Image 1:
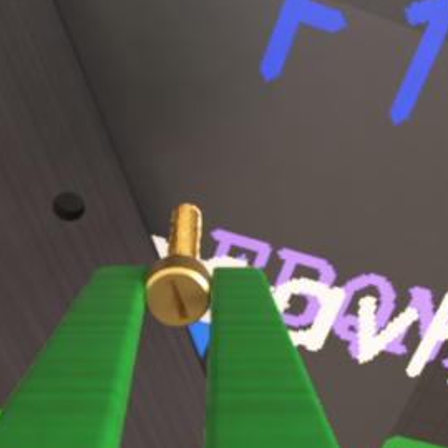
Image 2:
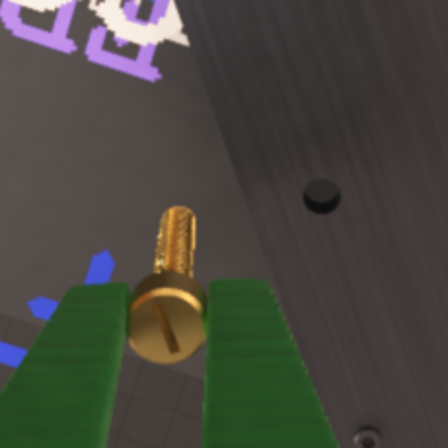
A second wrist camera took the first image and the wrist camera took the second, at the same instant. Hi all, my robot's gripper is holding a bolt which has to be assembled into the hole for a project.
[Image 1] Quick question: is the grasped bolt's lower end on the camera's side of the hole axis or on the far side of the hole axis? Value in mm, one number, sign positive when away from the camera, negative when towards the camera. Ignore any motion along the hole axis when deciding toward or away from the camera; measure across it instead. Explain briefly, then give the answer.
Image 1: tip at [186, 217], hole at [68, 206]
Image 2: tip at [178, 221], hole at [321, 196]
Let g be the gap along the axis, d the offset away from image 1's camera, and s the offset to the right in image 1
s ≈ 20.3 mm
In image 1 it looks -3.1 mm out along the axis: 0.4 g + 0.9 d - 0.15 s = -3.1
In image 2 it looks 2.9 mm out along the axis: 0.4 g - 0.9 d - 0.15 s = 2.9
Solving: g = 7.4 mm, d = -3.3 mm
Answer: -3.3

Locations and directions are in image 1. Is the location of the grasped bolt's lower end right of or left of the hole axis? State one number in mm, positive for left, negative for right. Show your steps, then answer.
Tip at [186, 217], hole at [68, 206]
Gap along the axis ≈ 7.4 mm
Pushed straight in, it lands at [185, 200]
Its miss has a component of 116.0 px right
Scale that way ≈ 5.71 px/mm
Offset = 116.0 / 5.71 = 20.3 mm
Answer: -20.3

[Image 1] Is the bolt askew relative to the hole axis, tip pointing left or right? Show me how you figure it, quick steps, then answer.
Tip at [186, 217]
20 mm back along its center line: [180, 271]
If it were straight, that would be at [191, 271]
The difference has a component of 10.5 px left
At about 6.72 px/mm, that's 10.5 / 6.72 = 1.6 mm
Its tail end leans asin(1.6 / 20) = 5° that way, so its tip points right
Answer: right
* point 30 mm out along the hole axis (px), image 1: [49, 288]
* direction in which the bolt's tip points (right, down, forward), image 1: [0.00, -0.47, 0.88]
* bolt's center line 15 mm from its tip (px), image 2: [172, 272]
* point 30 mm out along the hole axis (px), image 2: [325, 300]
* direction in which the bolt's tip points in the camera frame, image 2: [-0.03, -0.19, 0.98]
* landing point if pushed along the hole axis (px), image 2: [184, 200]

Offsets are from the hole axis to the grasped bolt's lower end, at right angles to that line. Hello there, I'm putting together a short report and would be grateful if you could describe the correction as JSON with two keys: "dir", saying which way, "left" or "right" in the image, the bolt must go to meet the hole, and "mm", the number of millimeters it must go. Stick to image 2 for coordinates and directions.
{"dir": "right", "mm": 20.3}
